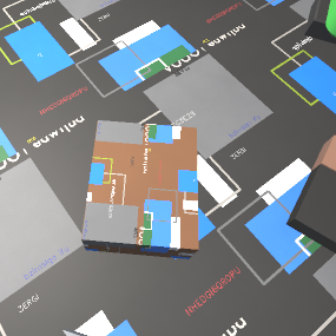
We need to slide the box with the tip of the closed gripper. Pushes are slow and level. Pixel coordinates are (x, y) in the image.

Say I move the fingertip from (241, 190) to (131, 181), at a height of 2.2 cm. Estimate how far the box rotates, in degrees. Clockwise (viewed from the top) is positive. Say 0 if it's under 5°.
0
